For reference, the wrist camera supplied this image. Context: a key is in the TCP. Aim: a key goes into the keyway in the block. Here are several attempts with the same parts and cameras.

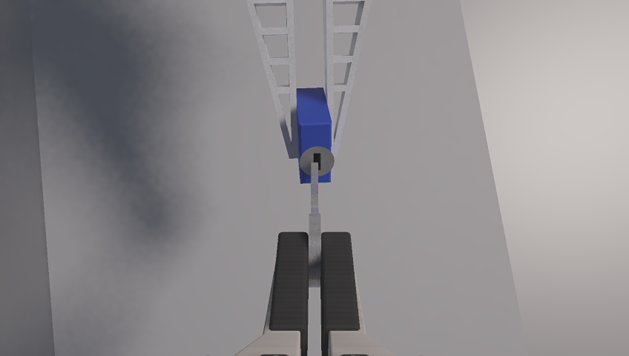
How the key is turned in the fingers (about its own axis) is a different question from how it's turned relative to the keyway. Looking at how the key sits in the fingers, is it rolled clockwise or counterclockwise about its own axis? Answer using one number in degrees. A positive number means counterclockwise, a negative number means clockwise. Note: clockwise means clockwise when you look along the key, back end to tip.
-1
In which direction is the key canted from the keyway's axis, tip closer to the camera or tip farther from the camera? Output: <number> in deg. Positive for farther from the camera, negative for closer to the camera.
-8
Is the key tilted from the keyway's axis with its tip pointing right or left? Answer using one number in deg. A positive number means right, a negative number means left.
+5
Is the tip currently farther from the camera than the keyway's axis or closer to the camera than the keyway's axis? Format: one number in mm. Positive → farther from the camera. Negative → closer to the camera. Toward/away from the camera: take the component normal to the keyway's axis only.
+1
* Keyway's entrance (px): [317, 161]
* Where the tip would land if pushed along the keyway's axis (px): [314, 163]
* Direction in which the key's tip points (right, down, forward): [0.00, -0.66, 0.75]
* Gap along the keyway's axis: 0 mm

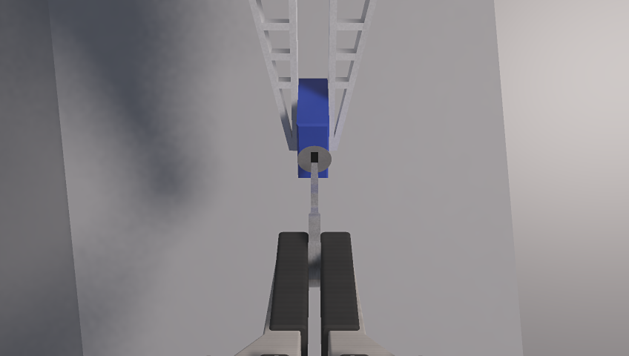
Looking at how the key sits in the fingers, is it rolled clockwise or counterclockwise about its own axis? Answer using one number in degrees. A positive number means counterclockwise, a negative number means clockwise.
0
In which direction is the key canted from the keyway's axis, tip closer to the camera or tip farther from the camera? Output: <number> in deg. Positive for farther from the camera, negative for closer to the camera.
0
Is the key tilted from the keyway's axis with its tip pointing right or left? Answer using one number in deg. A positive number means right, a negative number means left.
0
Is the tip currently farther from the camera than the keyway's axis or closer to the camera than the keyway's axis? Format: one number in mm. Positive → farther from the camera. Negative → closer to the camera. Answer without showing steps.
0
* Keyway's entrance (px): [314, 159]
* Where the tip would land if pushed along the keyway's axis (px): [314, 159]
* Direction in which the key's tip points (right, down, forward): [0.00, -0.66, 0.75]
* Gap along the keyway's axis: 3 mm

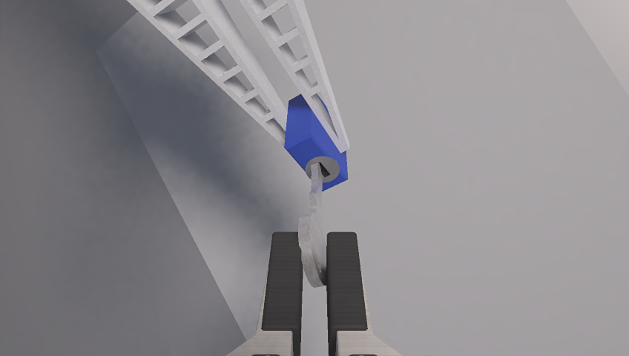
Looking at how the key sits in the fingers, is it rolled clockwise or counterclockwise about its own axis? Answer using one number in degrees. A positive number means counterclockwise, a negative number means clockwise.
+16
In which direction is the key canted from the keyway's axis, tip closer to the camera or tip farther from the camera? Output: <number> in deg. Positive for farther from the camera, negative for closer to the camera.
0
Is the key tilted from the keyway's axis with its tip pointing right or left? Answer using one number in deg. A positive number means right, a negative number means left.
+1
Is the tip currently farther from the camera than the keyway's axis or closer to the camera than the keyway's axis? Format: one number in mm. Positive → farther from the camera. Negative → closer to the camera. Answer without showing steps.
-2
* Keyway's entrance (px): [322, 169]
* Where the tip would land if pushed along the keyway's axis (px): [316, 165]
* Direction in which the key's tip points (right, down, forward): [0.02, -0.65, 0.76]
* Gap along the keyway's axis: 0 mm
